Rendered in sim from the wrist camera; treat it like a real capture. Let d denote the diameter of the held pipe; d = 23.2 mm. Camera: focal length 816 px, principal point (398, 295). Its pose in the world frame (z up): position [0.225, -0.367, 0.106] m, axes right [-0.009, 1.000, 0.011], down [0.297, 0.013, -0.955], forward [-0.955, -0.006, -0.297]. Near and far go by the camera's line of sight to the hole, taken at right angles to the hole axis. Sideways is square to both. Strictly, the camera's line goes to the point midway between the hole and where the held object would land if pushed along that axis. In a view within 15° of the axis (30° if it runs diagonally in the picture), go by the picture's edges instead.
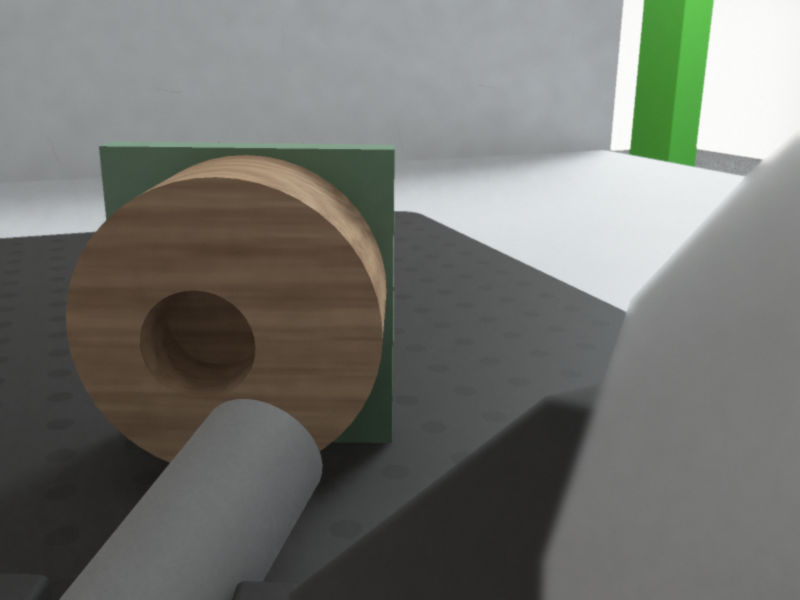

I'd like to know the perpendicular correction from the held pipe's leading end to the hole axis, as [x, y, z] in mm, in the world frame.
[0.0, -20.5, 5.9]
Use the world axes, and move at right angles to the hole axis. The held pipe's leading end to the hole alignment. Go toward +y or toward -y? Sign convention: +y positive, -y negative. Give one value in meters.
-0.0205
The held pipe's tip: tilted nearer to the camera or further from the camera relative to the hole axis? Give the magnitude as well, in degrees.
20° nearer
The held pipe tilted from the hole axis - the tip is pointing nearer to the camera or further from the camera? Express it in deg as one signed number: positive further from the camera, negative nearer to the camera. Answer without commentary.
-20
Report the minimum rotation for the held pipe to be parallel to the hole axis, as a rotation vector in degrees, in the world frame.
[0, -13, 17]
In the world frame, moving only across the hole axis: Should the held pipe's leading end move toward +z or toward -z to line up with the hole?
+z
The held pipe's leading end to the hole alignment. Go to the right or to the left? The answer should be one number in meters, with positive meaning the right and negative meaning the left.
-0.0209
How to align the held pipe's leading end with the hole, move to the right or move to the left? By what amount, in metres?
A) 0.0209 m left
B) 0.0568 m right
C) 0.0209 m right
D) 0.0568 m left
A
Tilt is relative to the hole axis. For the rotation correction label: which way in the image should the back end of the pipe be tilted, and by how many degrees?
Right, 9°
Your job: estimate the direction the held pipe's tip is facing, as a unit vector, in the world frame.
[-0.93, 0.29, 0.22]
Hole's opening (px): (197, 345)
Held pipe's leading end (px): (262, 451)
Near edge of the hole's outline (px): (221, 297)
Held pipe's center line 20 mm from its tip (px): (207, 531)
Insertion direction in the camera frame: [0.01, -0.30, 0.95]
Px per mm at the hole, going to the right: 4.6
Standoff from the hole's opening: 0.0373 m
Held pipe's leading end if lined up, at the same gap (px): (146, 420)
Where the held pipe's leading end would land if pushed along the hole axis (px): (290, 371)
